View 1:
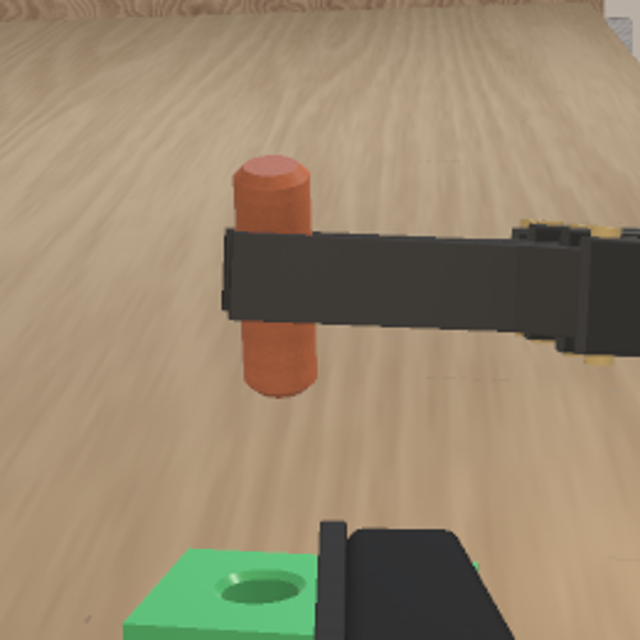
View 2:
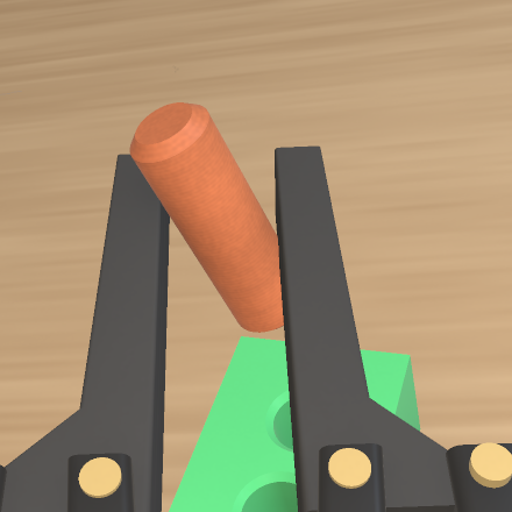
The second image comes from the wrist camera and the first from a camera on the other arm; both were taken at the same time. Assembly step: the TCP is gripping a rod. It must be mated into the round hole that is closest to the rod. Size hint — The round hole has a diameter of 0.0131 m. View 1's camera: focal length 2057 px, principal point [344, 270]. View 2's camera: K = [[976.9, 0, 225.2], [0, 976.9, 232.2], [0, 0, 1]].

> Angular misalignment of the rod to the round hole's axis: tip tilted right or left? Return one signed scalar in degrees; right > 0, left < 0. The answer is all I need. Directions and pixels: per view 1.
0
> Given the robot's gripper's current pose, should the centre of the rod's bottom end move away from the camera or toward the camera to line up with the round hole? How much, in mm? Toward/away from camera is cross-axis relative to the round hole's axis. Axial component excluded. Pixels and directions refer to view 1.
toward, 0.3 mm
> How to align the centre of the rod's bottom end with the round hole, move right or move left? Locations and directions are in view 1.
left
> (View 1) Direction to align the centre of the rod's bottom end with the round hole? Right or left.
left
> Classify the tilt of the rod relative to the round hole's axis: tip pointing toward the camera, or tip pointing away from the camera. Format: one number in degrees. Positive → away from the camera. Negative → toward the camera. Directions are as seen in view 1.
+12
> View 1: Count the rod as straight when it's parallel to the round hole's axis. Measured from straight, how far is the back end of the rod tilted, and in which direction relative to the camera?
12°, toward the camera
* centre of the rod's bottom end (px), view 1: [281, 385]
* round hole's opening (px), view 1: [260, 586]
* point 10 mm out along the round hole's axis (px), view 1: [257, 529]
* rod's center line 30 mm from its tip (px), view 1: [273, 217]
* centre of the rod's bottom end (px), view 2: [274, 309]
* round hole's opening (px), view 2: [306, 417]
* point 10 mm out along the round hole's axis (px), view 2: [297, 383]
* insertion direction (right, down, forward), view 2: [0.21, 0.74, 0.64]
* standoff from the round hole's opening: 34.5 mm
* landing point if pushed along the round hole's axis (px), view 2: [309, 440]
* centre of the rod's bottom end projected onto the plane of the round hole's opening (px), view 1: [290, 583]
